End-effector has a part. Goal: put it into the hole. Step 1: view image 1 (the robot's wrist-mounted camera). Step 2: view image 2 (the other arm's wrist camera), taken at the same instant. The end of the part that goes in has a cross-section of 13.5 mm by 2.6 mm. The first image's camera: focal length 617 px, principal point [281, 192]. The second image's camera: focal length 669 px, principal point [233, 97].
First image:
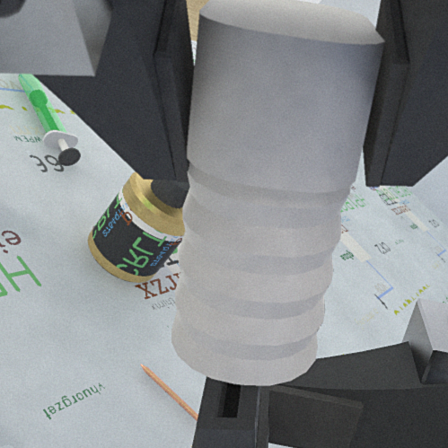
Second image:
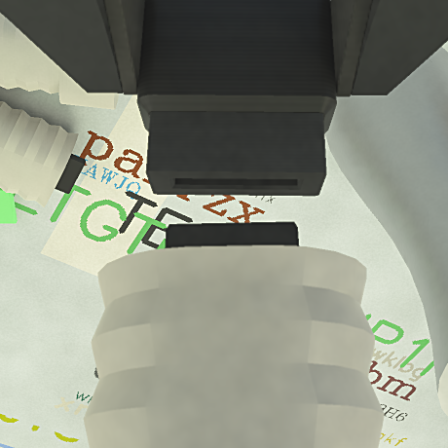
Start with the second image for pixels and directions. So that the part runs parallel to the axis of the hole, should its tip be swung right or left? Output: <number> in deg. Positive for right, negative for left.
+1

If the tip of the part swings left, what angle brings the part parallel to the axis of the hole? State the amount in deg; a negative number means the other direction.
-1

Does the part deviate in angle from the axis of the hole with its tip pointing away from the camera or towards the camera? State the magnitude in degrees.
Away, 7 deg

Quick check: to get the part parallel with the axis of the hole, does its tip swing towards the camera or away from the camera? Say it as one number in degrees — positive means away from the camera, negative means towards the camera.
-7

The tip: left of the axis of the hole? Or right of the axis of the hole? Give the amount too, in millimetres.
0 mm

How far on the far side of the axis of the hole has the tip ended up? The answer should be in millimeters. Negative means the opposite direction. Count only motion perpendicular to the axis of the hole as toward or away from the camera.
-2

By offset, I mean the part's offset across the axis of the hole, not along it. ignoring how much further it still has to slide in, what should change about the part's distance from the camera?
make it farther
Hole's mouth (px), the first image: [231, 383]
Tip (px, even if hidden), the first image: [241, 354]
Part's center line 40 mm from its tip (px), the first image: [280, 95]
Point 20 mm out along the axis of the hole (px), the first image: [231, 268]
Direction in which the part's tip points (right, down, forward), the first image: [-0.14, 0.91, 0.40]
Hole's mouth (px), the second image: [236, 184]
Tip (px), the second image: [232, 227]
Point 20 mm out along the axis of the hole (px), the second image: [234, 381]
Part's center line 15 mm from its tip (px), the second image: [233, 381]
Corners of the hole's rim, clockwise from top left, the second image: [172, 179], [299, 180], [297, 188], [174, 187]
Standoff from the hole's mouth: 5 mm
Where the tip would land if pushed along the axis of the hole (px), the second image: [232, 179]
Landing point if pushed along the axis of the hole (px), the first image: [241, 382]
